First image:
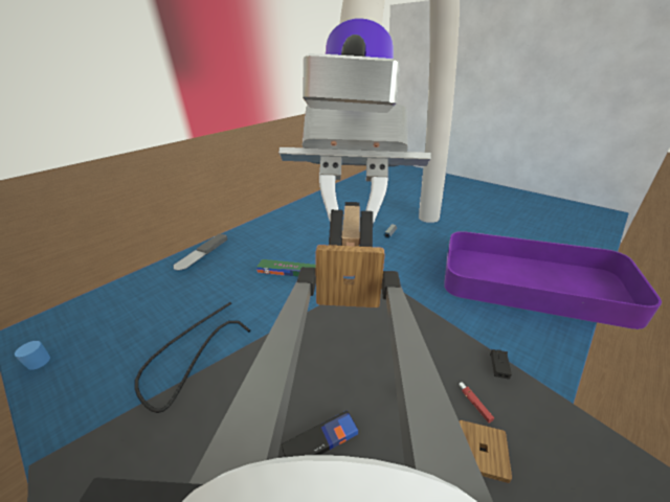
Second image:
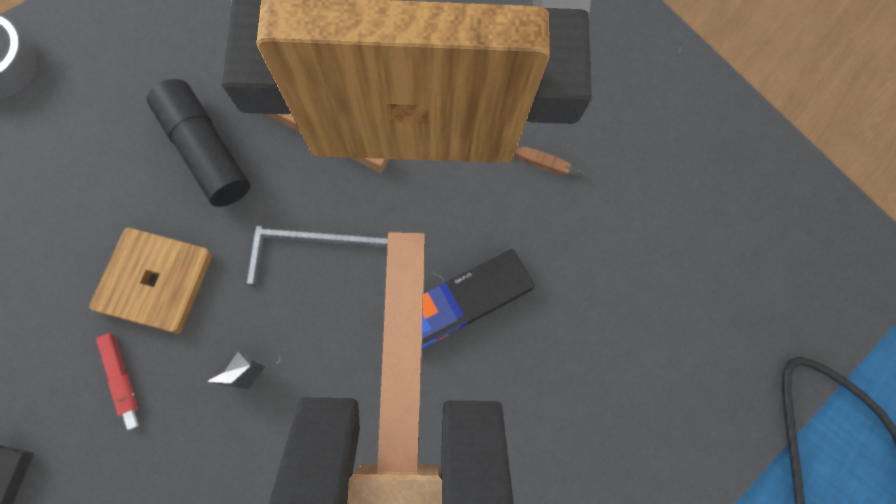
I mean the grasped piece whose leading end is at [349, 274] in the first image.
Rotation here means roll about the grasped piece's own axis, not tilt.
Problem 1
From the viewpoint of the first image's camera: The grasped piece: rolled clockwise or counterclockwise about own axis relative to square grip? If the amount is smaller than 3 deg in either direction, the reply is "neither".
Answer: neither
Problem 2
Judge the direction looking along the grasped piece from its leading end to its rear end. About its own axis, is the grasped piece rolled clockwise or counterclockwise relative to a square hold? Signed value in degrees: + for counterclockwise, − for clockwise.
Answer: 0
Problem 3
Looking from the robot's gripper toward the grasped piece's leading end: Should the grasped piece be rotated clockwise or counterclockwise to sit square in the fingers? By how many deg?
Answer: 0 deg
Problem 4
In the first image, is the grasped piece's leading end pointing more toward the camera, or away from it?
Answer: Away
